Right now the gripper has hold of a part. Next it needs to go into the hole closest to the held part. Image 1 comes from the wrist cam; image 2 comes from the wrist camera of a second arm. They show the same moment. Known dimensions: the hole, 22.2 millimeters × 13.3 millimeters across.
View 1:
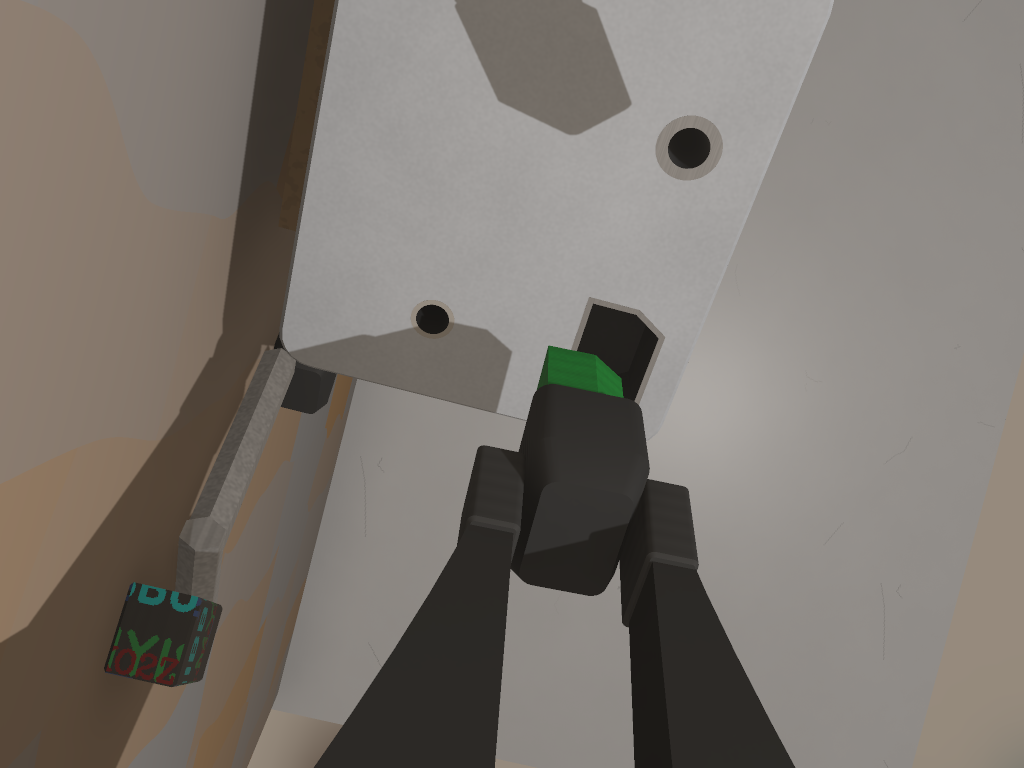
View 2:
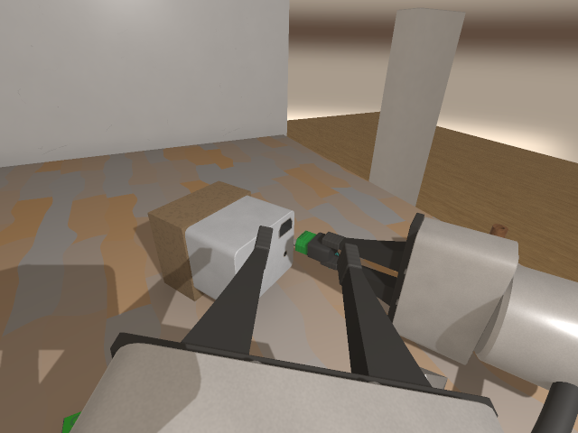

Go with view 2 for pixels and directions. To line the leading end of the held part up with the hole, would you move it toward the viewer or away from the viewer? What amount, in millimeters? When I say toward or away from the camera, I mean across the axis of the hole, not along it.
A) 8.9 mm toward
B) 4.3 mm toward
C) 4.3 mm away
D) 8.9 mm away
B
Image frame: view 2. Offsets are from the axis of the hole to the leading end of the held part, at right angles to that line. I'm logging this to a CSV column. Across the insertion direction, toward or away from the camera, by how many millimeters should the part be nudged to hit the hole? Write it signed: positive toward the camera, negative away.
4.3
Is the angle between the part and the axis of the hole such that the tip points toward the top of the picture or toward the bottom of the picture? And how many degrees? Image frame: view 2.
0°
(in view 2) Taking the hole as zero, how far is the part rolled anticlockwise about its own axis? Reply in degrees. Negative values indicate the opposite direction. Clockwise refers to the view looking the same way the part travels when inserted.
3
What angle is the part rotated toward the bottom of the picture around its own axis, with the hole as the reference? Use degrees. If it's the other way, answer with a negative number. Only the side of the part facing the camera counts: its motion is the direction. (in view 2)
3
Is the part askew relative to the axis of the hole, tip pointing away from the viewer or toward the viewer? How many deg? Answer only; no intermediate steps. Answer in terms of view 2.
1° away
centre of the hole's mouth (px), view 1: [610, 365]
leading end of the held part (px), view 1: [571, 408]
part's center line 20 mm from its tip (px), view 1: [573, 478]
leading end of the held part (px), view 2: [301, 239]
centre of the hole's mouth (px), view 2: [285, 227]
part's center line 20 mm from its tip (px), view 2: [319, 246]
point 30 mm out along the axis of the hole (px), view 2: [311, 236]
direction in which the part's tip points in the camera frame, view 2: [-0.83, -0.28, 0.49]
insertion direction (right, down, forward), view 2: [-0.83, -0.29, 0.47]
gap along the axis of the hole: 18.7 mm
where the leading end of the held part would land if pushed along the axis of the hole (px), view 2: [285, 233]
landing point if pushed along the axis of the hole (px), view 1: [571, 353]
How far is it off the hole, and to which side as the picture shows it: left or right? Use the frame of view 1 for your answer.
6.9 mm to the left
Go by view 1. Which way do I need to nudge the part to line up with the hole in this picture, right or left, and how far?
Right, 6.9 mm
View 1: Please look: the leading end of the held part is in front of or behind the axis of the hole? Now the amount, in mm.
2.6 mm in front
